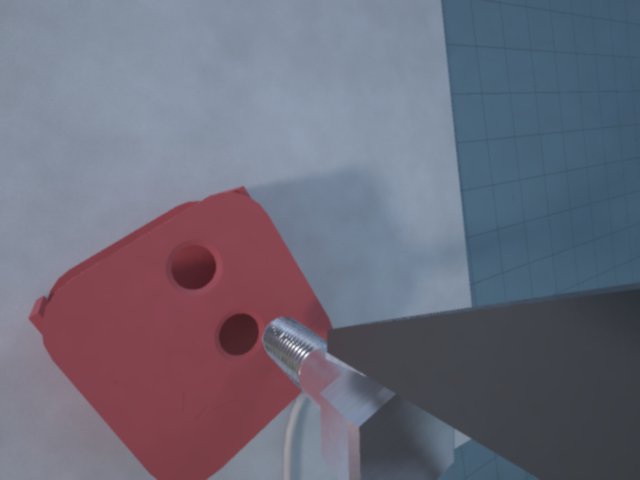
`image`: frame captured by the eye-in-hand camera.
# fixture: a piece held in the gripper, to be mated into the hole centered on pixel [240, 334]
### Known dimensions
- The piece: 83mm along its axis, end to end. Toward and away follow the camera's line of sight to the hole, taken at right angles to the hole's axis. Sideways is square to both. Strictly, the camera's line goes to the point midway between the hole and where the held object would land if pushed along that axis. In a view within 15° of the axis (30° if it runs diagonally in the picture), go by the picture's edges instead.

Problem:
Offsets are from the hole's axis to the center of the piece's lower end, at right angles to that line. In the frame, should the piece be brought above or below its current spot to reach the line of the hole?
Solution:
Below
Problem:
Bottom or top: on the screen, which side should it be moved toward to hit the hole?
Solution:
bottom
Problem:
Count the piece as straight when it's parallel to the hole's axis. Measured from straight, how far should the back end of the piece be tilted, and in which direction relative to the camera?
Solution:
6°, away from the camera
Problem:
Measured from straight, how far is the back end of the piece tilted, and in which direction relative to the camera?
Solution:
6°, toward the camera
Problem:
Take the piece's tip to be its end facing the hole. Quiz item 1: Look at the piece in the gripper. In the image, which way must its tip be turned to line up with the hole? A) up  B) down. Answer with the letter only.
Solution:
B
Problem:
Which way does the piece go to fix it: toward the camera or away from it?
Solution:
Toward the camera, 10 mm.
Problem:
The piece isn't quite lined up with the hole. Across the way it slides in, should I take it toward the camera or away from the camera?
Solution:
toward
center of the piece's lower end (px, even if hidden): [282, 337]
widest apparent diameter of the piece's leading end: 40 px
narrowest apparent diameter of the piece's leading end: 35 px
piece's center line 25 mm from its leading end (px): [305, 357]
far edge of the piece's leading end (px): [297, 345]
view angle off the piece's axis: 23°
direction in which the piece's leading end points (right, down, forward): [-0.40, -0.04, 0.92]
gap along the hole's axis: 13 mm
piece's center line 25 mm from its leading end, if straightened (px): [315, 352]
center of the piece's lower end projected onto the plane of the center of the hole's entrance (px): [268, 330]
